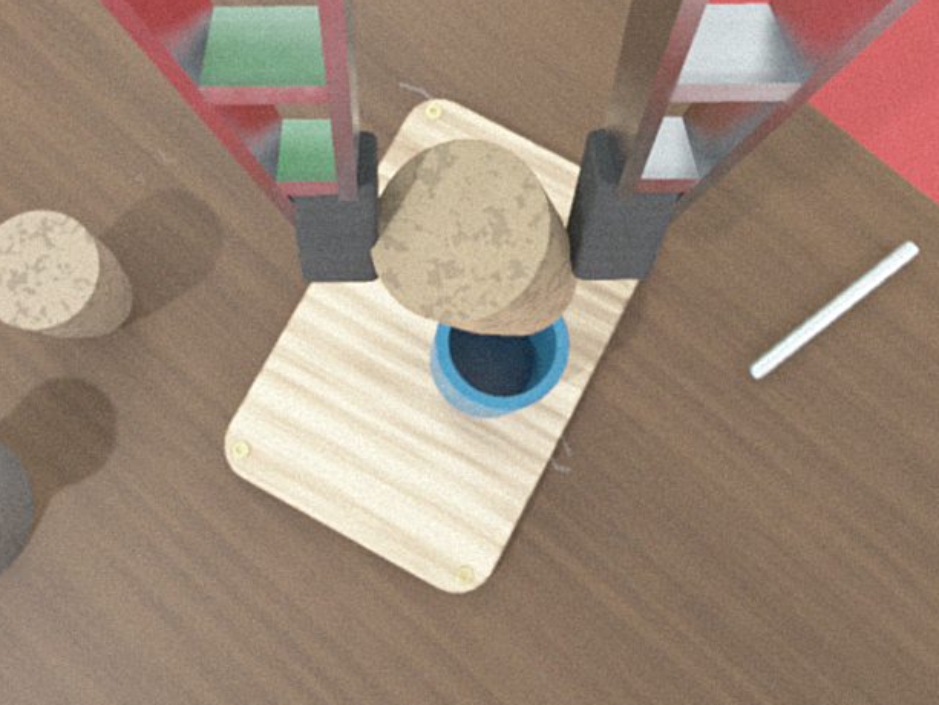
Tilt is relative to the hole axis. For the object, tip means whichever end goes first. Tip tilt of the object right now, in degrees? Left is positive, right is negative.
-22°
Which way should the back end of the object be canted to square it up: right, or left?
It should be canted right.
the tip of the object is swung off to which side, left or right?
right
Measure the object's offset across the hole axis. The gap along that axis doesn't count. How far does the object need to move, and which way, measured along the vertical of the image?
4.7 mm toward the bottom
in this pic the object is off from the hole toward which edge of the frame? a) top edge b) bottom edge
a
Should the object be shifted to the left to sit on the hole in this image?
No
